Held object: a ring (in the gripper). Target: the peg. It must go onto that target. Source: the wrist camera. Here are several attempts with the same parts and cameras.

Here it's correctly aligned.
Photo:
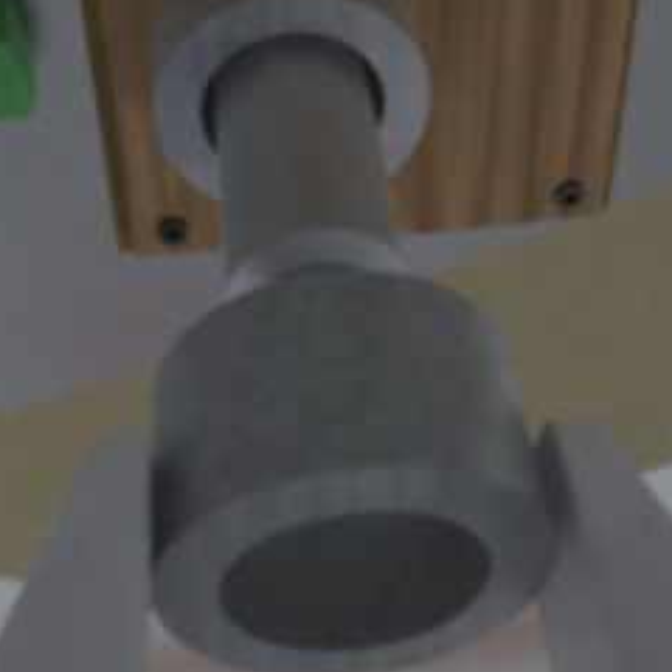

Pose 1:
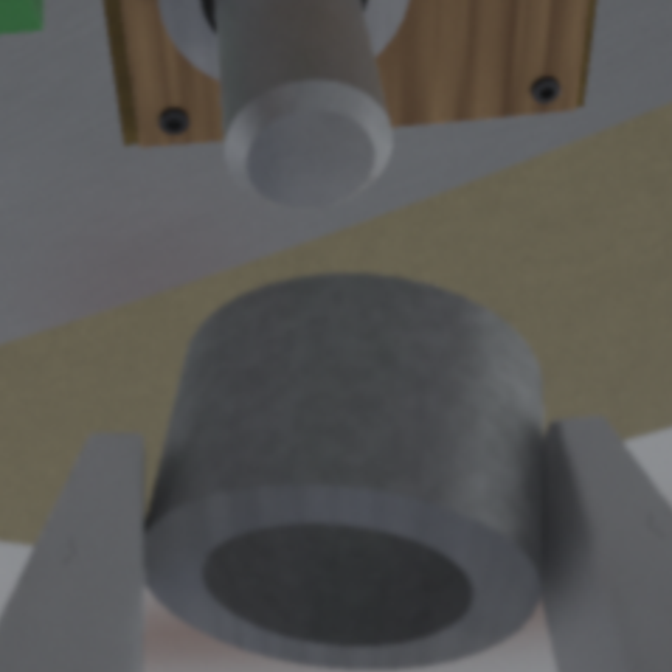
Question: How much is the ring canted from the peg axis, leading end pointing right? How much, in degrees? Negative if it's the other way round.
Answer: +12
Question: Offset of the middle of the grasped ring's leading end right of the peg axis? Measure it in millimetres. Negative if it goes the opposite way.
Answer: +1.5
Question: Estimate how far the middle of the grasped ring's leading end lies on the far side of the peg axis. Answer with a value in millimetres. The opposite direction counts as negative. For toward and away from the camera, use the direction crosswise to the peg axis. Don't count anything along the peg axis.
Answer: +2.4
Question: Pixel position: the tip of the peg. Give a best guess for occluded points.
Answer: (310, 161)

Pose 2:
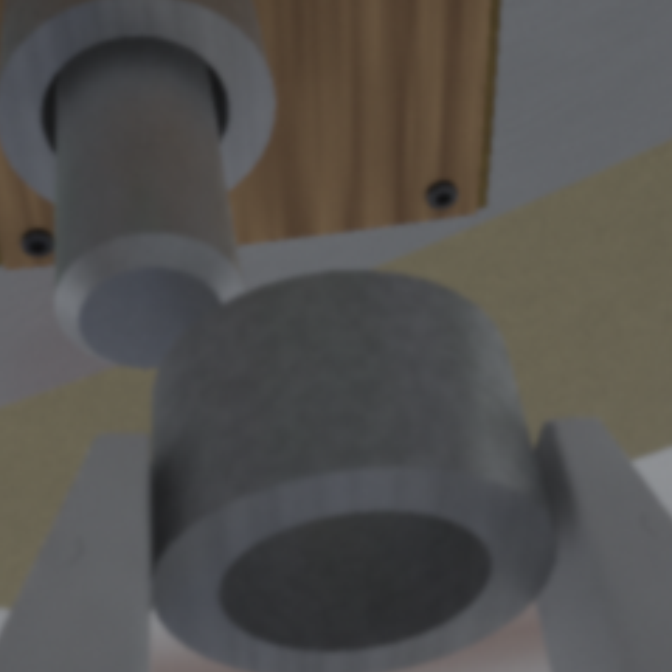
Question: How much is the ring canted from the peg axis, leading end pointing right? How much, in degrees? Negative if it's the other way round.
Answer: +4
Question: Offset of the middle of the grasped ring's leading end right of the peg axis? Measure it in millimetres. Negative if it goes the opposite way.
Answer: +14.1
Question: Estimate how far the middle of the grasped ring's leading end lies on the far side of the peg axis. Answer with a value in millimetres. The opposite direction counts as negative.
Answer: +3.0
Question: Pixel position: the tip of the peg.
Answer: (151, 320)

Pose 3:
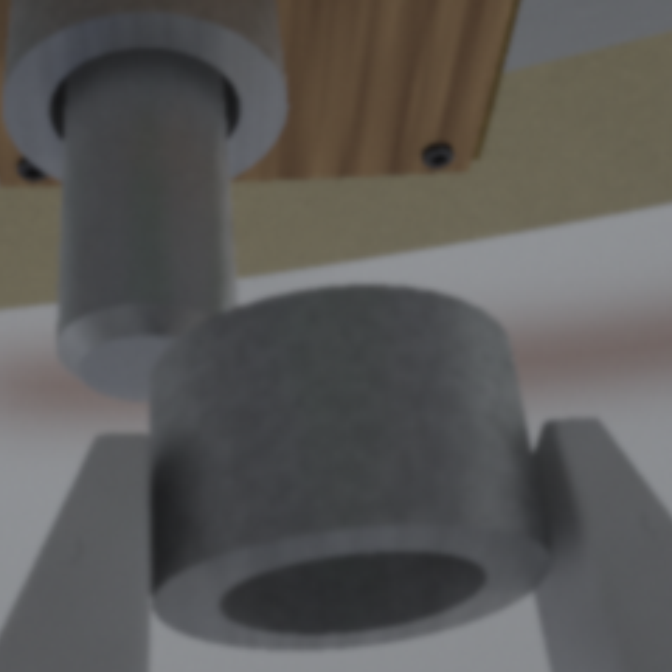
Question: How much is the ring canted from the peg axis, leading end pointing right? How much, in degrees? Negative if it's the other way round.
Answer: 0
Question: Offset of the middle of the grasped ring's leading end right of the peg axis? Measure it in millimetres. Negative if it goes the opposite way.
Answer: +15.3
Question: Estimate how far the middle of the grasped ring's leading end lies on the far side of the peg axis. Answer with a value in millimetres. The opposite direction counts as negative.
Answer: -7.4
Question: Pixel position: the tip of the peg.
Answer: (148, 370)

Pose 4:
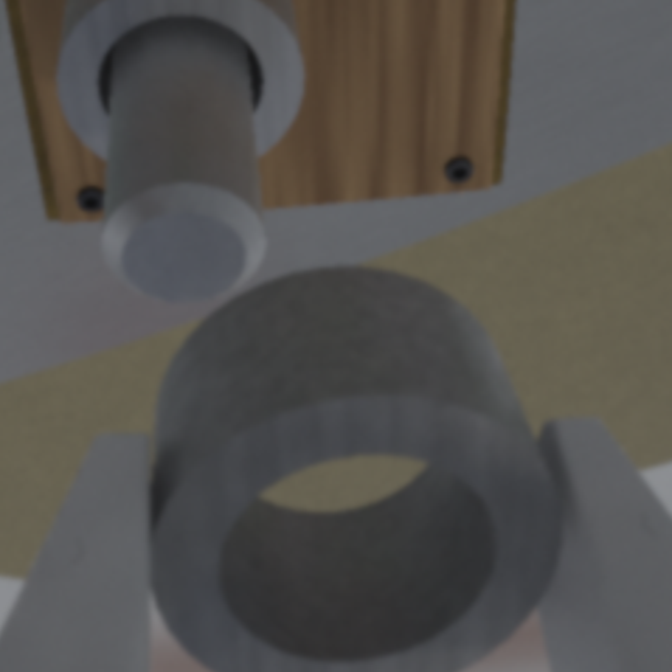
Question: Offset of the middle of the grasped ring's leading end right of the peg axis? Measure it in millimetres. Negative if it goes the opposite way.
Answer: +12.4
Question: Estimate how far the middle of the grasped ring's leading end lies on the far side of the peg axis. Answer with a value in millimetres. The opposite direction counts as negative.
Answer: -3.6
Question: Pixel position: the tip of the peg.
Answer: (184, 259)

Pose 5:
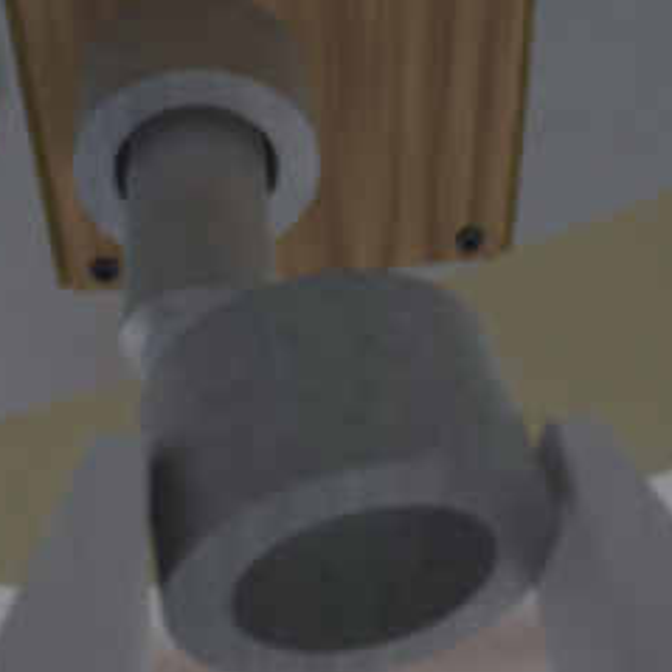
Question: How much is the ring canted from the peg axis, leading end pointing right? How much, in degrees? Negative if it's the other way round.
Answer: -6
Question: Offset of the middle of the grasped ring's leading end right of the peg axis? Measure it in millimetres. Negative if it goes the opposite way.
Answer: +10.0
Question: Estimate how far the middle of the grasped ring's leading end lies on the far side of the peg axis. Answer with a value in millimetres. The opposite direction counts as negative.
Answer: -14.7
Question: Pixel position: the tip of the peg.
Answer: (202, 358)

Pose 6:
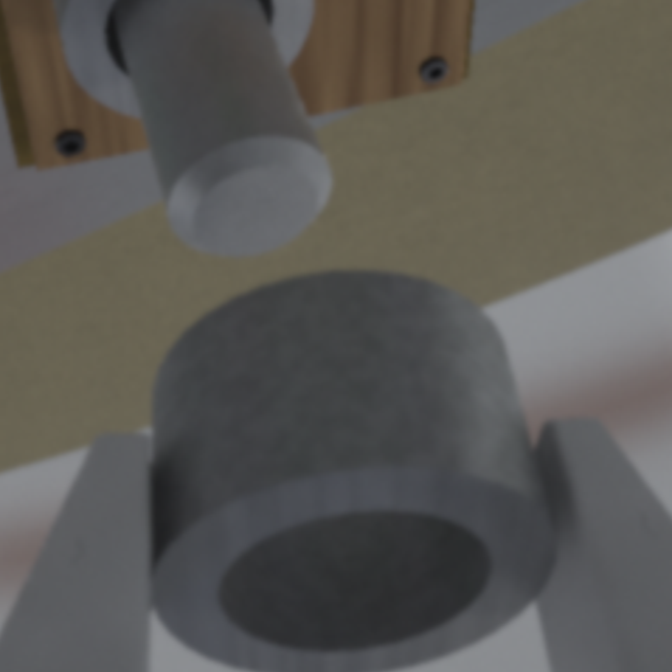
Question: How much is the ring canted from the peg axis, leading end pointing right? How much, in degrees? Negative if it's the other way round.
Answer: +9
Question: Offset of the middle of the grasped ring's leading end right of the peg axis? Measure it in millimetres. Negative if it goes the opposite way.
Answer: +1.1
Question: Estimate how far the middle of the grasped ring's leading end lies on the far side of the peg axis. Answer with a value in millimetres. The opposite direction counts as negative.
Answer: -3.2
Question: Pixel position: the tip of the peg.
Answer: (255, 213)

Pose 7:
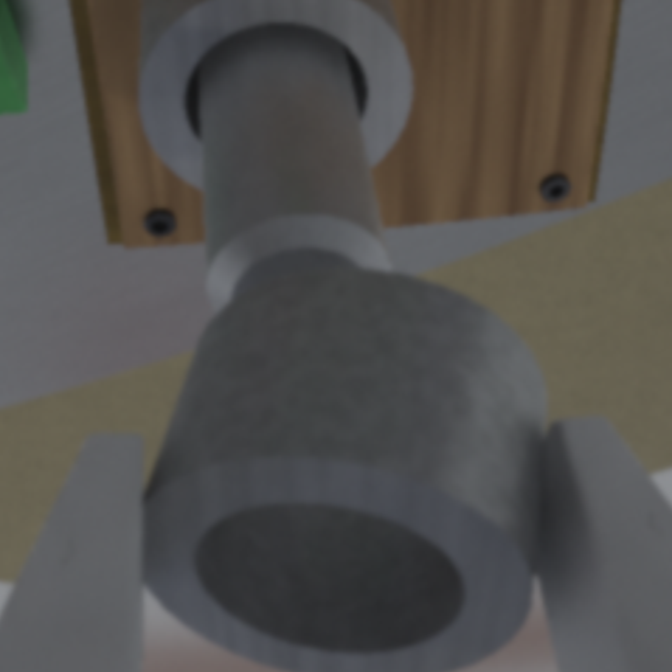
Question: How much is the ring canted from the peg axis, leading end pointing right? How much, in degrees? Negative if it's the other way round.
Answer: +15
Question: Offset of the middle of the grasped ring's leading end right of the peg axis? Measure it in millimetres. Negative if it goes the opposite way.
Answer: +4.4
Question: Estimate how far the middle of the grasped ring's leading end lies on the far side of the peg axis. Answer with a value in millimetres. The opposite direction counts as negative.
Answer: +1.2
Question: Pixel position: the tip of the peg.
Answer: (301, 299)
